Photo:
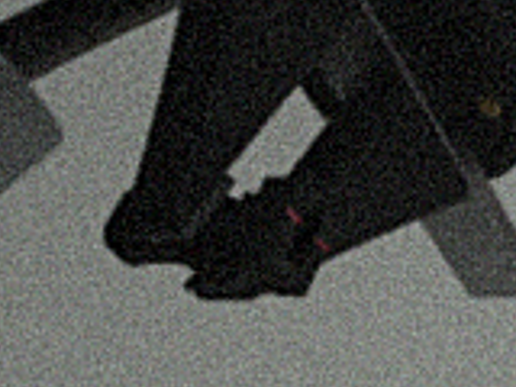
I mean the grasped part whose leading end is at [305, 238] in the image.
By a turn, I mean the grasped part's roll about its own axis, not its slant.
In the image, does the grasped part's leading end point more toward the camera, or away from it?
toward
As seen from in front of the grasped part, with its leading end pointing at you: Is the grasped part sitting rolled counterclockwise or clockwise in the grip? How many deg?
10° counterclockwise
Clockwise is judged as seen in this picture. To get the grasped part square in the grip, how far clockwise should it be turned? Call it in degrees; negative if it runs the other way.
+10
